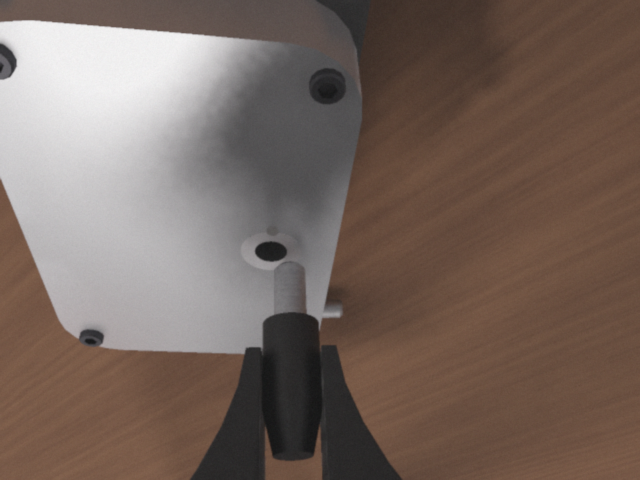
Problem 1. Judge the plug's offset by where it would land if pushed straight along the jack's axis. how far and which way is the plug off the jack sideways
3.3 mm right
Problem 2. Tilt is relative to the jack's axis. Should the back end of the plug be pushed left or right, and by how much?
Left, 2°
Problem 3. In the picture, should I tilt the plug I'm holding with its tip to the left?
No
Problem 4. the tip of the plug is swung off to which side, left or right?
left
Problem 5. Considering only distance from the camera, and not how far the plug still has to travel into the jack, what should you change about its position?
Move it closer to the camera
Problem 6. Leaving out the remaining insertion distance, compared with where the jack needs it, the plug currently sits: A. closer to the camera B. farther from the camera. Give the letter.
B
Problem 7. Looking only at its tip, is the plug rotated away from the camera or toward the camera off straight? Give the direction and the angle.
Toward the camera, 8°
